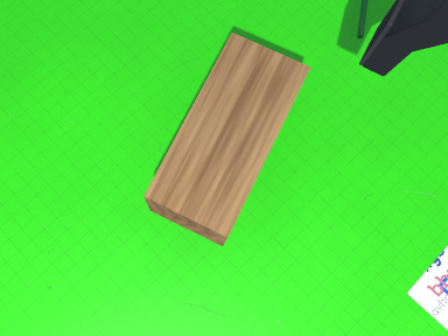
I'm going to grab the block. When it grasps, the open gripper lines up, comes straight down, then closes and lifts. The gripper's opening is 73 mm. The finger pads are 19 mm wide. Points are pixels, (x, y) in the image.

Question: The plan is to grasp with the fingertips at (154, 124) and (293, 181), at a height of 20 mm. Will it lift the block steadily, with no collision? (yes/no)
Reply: yes
